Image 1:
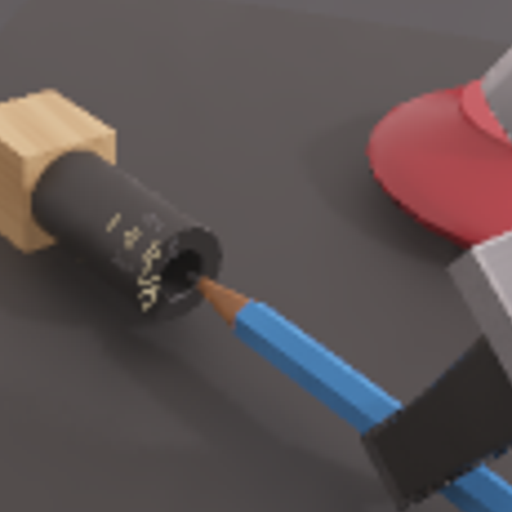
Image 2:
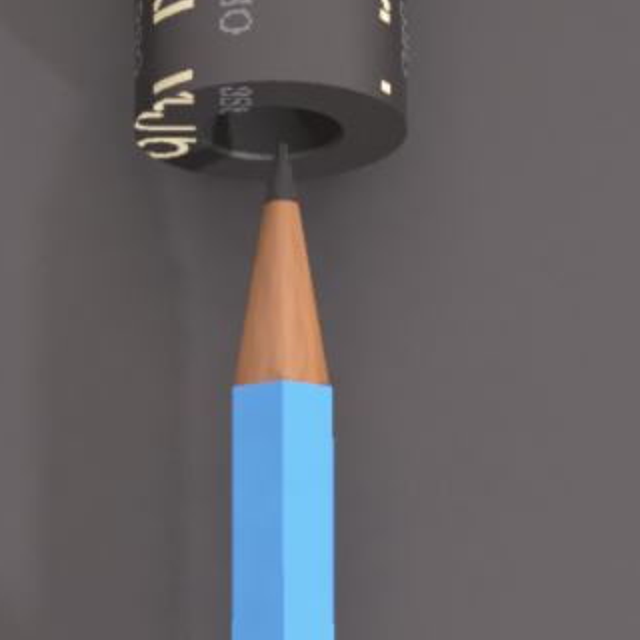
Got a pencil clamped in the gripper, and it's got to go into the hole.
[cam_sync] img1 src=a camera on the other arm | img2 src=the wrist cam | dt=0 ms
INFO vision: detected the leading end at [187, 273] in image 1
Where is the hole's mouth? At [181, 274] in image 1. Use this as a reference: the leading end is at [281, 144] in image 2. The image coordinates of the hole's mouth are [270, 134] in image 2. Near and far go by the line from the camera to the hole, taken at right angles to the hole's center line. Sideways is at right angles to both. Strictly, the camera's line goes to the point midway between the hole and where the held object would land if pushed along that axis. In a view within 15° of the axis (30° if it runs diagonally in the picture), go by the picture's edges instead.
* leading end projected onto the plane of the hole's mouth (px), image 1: [184, 271]
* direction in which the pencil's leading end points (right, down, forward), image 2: [0.00, -0.99, 0.11]
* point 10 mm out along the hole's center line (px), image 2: [271, 244]
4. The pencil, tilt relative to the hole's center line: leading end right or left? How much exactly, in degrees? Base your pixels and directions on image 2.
0 degrees
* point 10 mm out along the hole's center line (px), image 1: [207, 294]
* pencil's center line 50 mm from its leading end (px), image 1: [332, 382]
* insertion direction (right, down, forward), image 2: [0.00, -0.99, 0.11]
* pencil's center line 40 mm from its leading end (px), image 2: [282, 595]
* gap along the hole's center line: 1 mm
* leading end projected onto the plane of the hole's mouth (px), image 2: [281, 131]
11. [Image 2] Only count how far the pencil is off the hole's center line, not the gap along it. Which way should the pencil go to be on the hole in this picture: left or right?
left
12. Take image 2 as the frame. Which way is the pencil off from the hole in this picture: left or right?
right
